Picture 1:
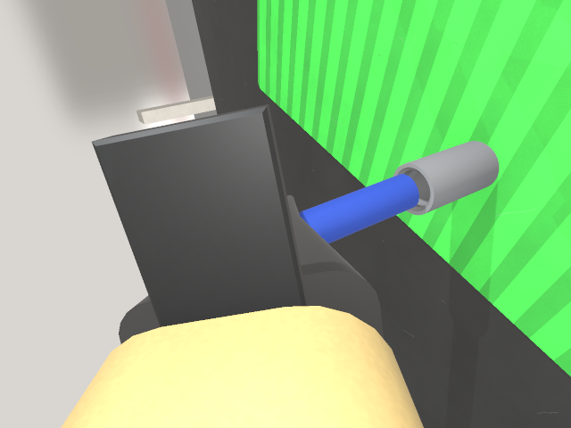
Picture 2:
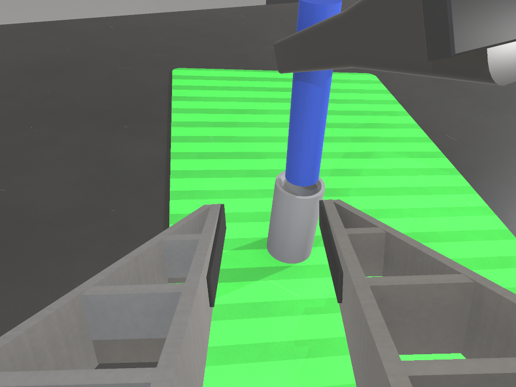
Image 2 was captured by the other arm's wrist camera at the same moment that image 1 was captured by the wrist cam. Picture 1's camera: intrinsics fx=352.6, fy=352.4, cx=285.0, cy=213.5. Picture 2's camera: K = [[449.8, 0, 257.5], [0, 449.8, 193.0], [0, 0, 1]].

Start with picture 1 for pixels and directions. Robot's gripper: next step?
Tilt the held shaft's tail end 3° toward the viewer, pivoting on its tip. Then slide it straight in.
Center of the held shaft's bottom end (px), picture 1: [405, 191]
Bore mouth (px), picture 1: [411, 189]
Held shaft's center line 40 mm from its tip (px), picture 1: [334, 220]
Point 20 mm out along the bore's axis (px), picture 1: [379, 202]
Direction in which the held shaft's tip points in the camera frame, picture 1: [0.89, -0.33, 0.32]
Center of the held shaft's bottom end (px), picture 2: [301, 176]
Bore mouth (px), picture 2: [300, 183]
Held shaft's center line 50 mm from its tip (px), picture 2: [311, 82]
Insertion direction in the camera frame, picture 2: [-0.09, 0.80, 0.60]
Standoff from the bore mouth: 3.9 mm
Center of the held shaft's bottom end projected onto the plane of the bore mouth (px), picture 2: [300, 183]
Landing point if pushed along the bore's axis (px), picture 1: [411, 188]
